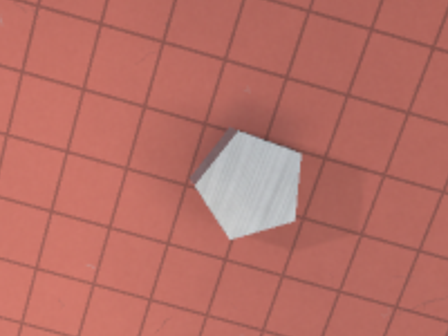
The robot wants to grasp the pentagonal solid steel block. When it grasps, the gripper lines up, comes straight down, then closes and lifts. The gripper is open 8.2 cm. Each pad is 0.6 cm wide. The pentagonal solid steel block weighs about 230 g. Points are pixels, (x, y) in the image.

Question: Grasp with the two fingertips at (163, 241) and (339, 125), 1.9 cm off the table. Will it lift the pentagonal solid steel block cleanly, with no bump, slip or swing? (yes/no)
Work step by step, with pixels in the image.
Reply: Way in: clear.
The fingers overlap it by 0.5 cm from their tips.
Width at the pads: 4.0 cm
Once gripped, the pads press on it head-on.
Weight: about 230 g
Center of mass: (247, 183), 0.2 cm horizontally from the middle of where it's gripped
The pads can hold that.
Answer: yes
